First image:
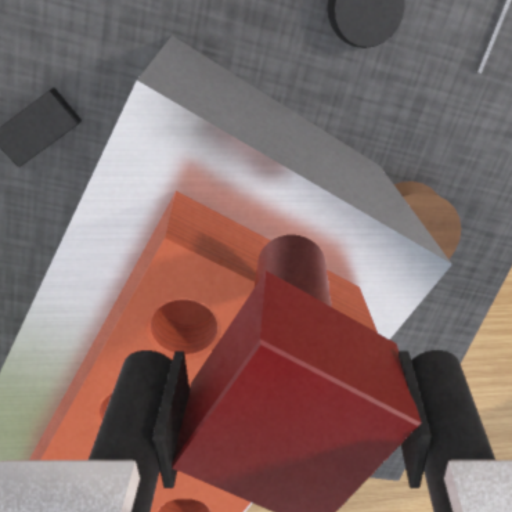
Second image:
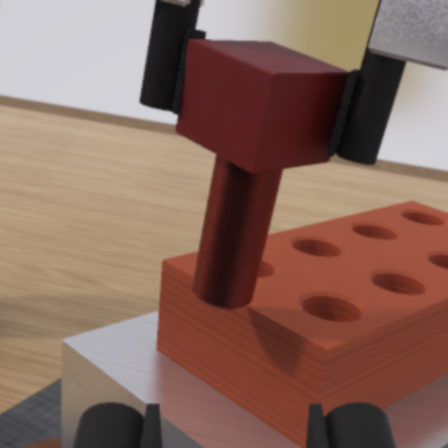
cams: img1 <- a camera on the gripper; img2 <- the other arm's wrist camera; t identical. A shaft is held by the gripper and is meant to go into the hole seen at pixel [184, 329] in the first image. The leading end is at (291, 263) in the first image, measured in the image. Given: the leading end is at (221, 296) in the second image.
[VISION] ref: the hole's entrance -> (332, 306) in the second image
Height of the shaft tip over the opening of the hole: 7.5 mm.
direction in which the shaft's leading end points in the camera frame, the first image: [0.00, -0.46, 0.89]
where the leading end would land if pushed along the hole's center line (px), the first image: (289, 252)

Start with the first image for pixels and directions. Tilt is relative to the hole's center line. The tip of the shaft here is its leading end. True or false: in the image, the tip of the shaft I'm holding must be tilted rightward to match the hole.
False
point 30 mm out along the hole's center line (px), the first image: (176, 389)
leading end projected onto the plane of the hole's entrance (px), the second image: (219, 317)
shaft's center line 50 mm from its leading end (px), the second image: (251, 151)

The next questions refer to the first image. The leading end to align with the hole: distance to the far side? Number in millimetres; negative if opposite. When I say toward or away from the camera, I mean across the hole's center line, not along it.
+28.4
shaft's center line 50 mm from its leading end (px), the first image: (291, 359)
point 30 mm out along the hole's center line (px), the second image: (347, 227)

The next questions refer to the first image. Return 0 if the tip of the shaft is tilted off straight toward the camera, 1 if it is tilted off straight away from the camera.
1

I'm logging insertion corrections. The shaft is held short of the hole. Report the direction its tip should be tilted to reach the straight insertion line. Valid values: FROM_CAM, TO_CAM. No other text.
TO_CAM
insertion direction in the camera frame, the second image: [-0.11, 0.88, 0.46]

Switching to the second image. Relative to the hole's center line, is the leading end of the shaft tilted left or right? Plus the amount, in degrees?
left, 5 deg

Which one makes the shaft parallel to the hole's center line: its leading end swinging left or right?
right
